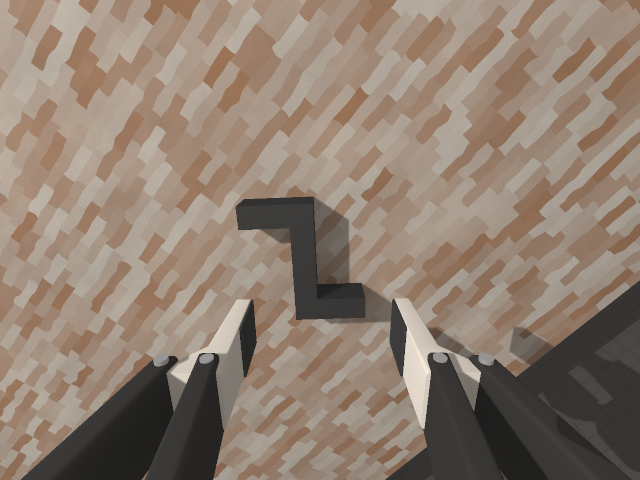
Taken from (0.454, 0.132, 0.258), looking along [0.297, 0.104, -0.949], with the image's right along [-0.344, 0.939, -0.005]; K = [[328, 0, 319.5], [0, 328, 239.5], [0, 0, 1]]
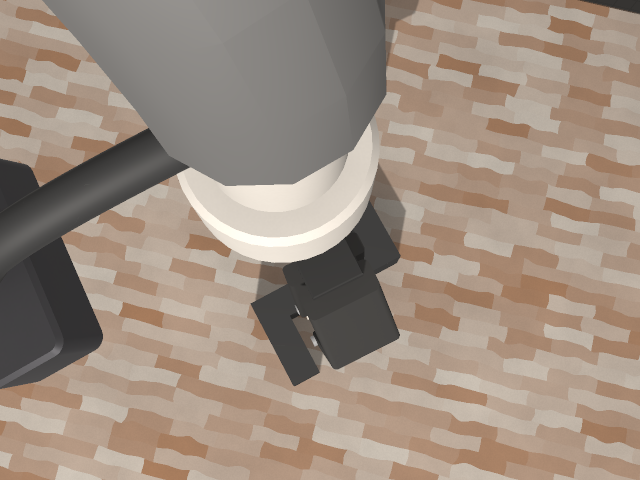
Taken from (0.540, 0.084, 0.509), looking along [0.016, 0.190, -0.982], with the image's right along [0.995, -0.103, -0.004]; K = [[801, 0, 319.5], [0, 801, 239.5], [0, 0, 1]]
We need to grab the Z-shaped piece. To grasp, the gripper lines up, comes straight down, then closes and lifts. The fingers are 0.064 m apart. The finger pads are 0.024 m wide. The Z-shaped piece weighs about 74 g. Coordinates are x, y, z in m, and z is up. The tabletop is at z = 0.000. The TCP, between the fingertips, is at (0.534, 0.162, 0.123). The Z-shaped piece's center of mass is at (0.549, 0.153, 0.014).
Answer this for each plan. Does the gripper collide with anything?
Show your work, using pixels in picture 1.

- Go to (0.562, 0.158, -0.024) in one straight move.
Path of the gripper's tip: (322, 321) to (307, 256)
Height above the table: 0.123 m to -0.024 m
After 0.125 m, a finger hits the table at (347, 249).
Answer: Yes
